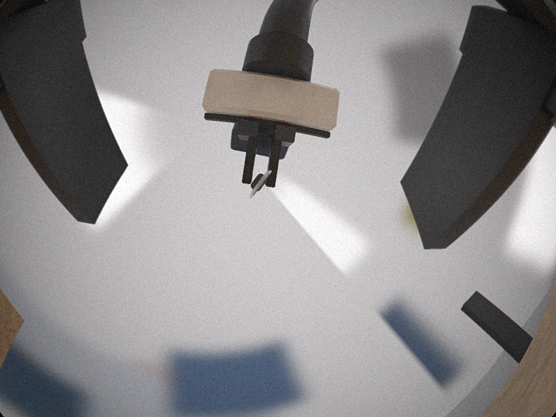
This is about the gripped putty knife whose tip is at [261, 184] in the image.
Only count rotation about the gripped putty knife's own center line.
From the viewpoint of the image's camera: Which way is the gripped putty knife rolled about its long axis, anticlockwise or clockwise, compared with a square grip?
Clockwise
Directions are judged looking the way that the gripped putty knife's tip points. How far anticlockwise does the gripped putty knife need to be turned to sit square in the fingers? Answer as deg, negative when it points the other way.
-28.6
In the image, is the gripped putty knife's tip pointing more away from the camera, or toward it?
Toward
